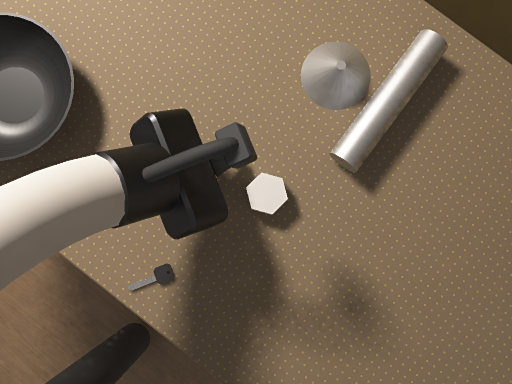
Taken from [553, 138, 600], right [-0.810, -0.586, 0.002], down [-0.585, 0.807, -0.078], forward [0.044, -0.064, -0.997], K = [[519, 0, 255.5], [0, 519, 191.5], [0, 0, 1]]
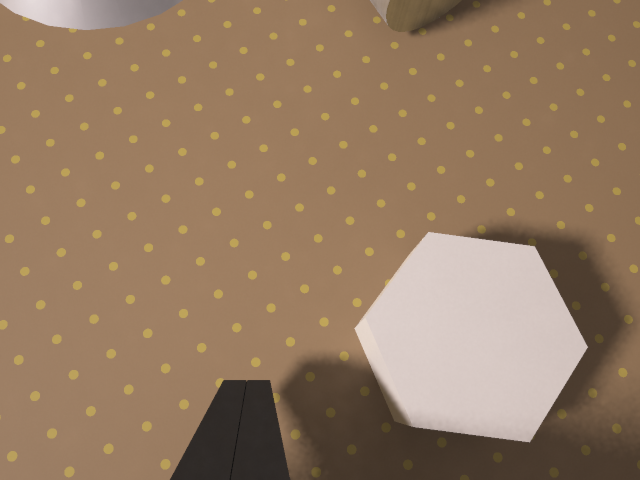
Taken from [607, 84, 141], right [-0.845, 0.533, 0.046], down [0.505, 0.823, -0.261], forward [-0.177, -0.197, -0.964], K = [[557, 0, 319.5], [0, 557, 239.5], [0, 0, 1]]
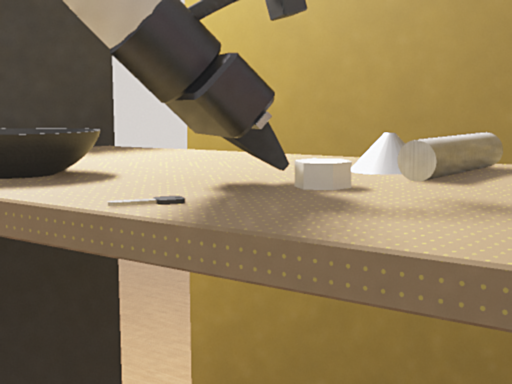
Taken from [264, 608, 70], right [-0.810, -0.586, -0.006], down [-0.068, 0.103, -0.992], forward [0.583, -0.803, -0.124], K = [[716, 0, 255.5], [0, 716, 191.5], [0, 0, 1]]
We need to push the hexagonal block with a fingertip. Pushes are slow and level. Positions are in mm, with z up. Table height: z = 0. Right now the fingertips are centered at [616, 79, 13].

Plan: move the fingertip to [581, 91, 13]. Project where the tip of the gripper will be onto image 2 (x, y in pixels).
[406, 351]

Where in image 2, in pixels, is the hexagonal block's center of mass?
[461, 337]

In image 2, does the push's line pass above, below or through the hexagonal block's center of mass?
Through it

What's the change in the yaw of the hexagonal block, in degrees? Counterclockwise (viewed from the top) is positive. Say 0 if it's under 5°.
0

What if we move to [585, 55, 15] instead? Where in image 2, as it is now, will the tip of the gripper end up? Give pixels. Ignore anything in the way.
[309, 231]
